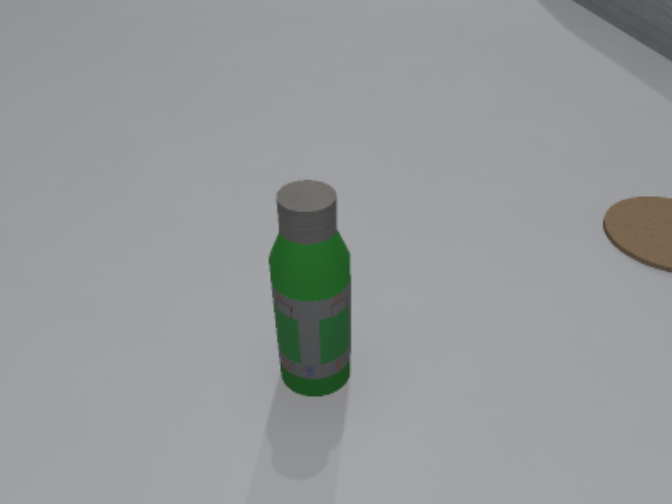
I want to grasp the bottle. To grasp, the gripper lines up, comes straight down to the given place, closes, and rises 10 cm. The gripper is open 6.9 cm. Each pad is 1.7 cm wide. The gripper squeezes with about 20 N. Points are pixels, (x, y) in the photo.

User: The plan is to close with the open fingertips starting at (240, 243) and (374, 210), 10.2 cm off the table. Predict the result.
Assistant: It's held firmly, and lifts cleanly.
